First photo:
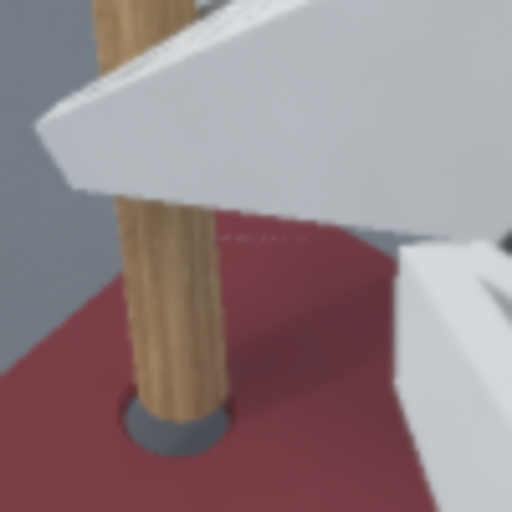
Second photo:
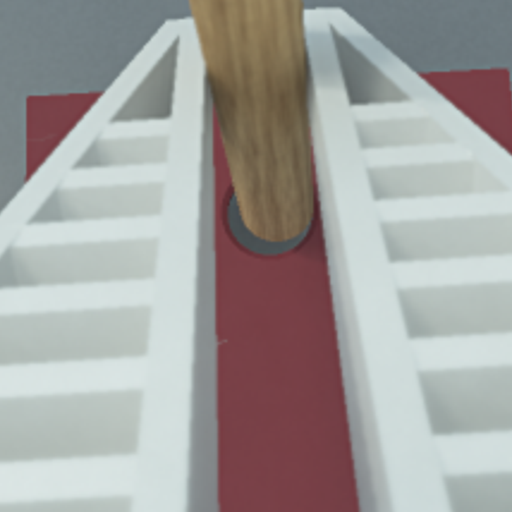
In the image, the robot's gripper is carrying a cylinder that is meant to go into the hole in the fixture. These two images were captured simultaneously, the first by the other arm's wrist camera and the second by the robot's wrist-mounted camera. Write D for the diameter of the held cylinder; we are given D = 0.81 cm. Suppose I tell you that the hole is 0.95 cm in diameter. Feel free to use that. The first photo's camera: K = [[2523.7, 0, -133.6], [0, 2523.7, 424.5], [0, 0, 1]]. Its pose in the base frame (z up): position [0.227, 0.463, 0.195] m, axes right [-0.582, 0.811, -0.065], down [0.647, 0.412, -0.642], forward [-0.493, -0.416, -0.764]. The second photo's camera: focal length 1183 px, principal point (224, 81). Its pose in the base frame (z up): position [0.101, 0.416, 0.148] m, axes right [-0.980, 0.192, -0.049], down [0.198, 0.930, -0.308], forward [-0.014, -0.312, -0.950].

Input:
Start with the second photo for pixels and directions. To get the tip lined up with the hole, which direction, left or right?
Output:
left

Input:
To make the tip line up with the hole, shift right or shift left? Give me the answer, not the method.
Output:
left

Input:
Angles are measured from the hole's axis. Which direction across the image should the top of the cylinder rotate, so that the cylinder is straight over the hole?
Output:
Right

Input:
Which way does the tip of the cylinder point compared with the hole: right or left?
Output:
Right

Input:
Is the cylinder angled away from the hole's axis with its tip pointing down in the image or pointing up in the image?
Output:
down

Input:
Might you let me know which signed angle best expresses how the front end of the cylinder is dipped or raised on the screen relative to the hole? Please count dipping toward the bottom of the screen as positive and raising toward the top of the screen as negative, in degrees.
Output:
+5.7°
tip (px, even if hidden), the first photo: (183, 394)
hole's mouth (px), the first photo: (176, 412)
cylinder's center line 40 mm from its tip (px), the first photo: (149, 52)
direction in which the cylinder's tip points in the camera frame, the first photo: [0.16, 0.67, 0.72]
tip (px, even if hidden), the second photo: (277, 208)
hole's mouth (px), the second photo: (269, 211)
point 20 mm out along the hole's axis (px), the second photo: (266, 168)
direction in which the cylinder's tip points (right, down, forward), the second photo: [0.08, 0.40, 0.91]
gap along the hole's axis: 1.7 mm
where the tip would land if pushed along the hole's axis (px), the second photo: (277, 211)
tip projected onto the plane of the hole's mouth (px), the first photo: (182, 406)
